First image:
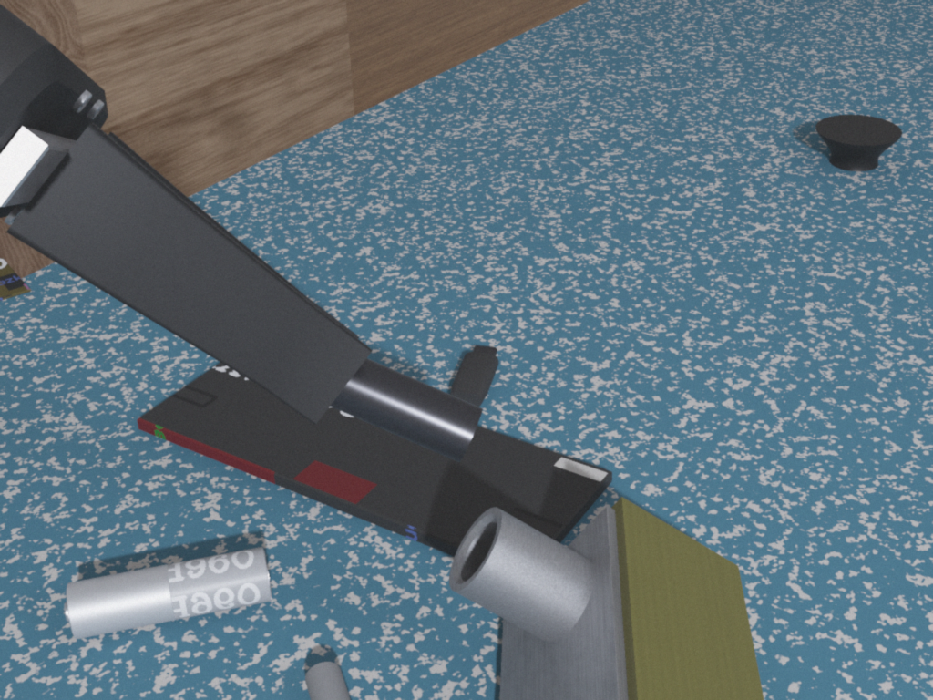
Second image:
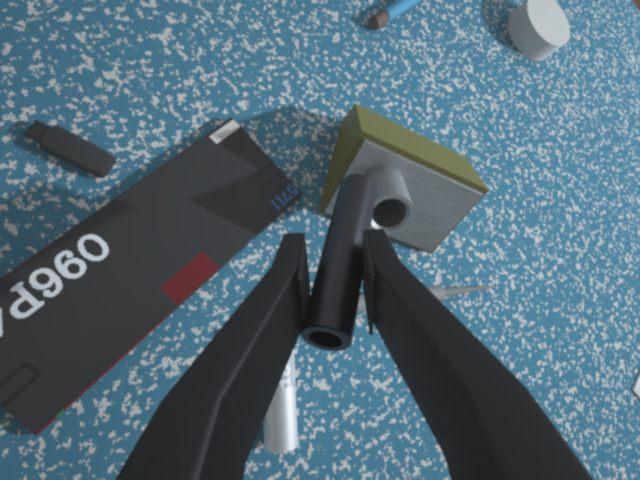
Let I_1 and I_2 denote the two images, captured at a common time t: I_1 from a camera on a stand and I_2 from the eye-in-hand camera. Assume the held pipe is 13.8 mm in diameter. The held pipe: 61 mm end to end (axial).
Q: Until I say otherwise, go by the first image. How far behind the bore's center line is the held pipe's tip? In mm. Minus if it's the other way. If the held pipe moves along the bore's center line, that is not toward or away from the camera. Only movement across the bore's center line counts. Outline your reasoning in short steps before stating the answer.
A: The first image: tip at [470, 435], bore at [475, 548]
The second image: tip at [358, 188], bore at [389, 215]
Let g be the gap along the axis, d the offset away from the first image's camera, and s the offset downward in the first image
s ≈ -22.1 mm
In the first image it looks 13.6 mm out along the axis: 0.94 g + 0.34 d + 0.01 s = 13.6
In the second image it looks -8.7 mm across the axis (right is positive): -0.99 d - 0.16 s = -8.7
Solving: g = 10.2 mm, d = 12.4 mm
Answer: +12.4
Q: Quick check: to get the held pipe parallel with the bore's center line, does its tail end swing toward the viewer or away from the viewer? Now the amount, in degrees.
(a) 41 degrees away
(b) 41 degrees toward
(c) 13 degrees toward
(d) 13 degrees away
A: c
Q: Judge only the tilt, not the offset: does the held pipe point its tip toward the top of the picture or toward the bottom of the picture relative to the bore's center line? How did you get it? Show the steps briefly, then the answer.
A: Tip at [470, 435]
30 mm back along its center line: [353, 384]
If it were straight, that would be at [362, 372]
The difference has a component of 14.3 px toward the bottom of the picture
At about 4.32 px/mm, that's 14.3 / 4.32 = 3.3 mm
Its tail end leans asin(3.3 / 30) = 6° that way, so its tip points toward the top of the picture
Answer: Up
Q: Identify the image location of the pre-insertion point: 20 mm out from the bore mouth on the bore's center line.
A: [400, 507]
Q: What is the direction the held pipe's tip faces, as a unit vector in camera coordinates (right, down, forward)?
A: [0.92, 0.40, 0.03]
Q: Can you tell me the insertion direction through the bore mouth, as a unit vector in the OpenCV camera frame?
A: [0.83, 0.50, 0.25]
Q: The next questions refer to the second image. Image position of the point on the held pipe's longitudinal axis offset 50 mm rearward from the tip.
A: [333, 302]
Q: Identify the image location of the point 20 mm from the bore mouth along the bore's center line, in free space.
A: [397, 245]
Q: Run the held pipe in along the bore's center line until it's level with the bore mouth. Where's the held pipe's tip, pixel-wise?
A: [355, 174]
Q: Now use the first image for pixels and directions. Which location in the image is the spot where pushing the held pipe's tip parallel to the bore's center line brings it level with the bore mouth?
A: [506, 456]
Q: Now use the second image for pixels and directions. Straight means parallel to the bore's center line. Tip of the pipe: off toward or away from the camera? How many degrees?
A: Toward, 5°
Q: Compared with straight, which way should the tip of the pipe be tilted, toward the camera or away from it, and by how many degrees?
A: Away from the camera, 5°
